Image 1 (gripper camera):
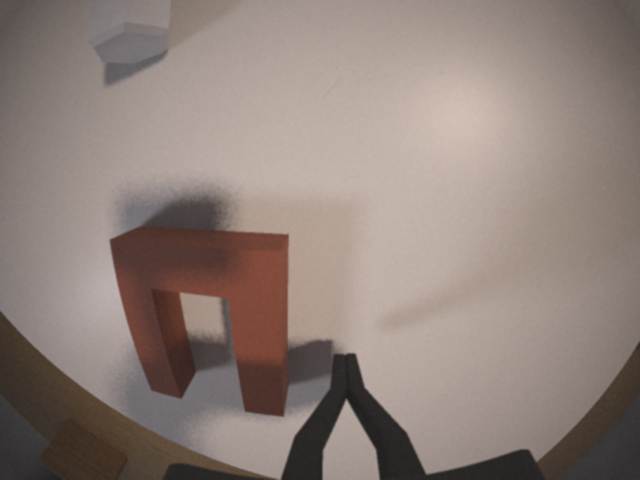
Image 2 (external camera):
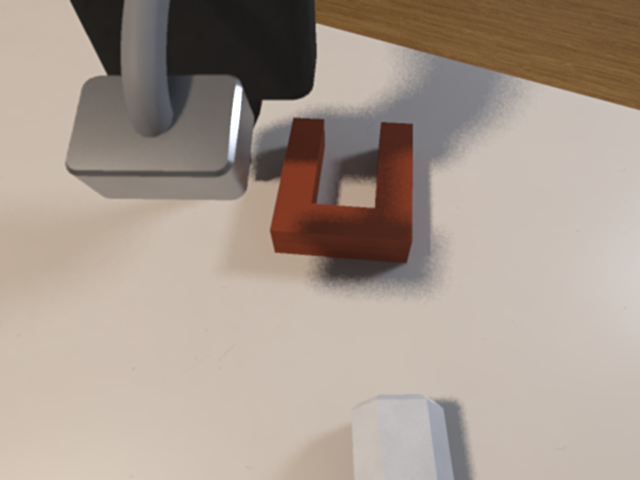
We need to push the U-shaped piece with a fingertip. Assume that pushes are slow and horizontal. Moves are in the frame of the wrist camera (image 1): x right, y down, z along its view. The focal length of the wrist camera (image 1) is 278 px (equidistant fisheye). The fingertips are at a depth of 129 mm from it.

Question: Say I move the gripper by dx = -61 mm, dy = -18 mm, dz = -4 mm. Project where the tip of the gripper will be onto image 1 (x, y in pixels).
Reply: (220, 327)

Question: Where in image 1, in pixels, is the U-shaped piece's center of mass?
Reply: (203, 317)

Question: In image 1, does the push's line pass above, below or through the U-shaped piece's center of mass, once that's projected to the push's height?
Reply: Through it

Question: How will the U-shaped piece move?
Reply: It slides along with almost no turn.
